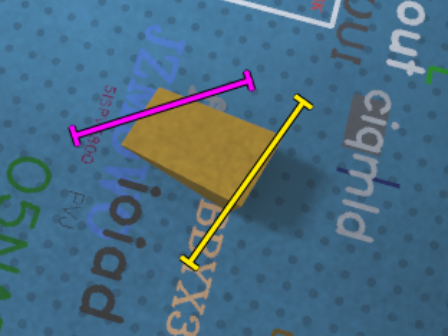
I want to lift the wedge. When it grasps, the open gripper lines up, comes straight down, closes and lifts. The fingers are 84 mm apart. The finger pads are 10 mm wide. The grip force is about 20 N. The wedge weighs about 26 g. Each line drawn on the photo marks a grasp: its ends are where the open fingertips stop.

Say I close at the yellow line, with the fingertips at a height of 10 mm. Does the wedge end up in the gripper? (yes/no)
yes
